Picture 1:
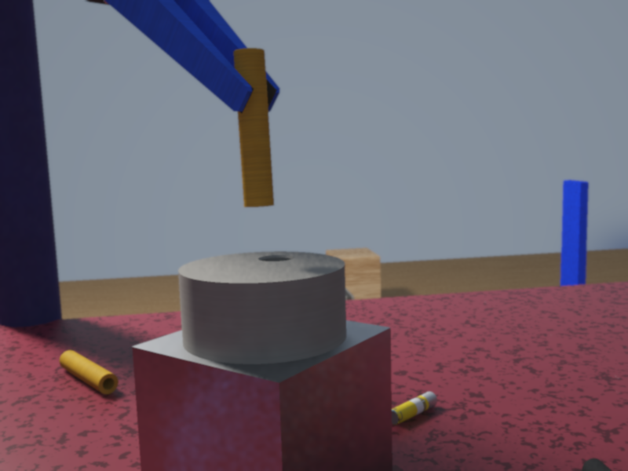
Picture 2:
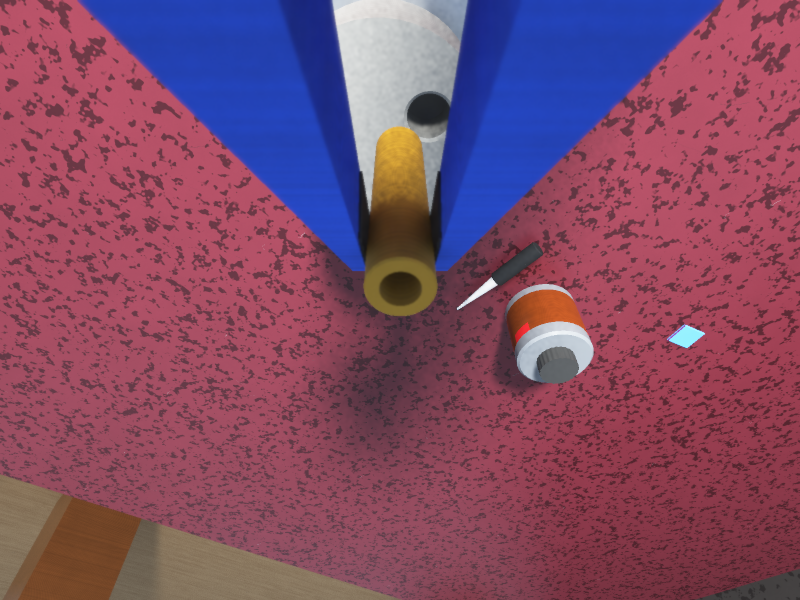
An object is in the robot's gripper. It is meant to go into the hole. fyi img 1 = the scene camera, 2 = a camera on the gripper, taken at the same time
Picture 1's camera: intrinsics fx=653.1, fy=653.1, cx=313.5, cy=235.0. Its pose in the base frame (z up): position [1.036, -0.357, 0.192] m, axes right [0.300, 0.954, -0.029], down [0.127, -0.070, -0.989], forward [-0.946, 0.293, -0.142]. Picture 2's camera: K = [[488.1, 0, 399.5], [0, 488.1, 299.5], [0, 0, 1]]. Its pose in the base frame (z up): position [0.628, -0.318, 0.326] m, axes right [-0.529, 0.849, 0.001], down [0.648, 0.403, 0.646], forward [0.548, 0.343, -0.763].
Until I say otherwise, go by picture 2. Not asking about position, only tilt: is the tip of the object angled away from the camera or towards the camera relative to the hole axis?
Away
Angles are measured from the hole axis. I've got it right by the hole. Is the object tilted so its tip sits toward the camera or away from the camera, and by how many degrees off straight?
Tip away from the camera, 2°
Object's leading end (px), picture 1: x=259, y=206
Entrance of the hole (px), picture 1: x=276, y=258
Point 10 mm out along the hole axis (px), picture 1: x=275, y=240
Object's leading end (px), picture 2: x=399, y=149
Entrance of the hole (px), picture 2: x=429, y=117
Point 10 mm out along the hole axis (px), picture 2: x=430, y=126
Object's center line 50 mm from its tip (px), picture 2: x=399, y=217
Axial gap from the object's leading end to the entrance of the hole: 30.8 mm
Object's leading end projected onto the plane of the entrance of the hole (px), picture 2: x=399, y=118
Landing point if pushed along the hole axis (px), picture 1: x=261, y=261
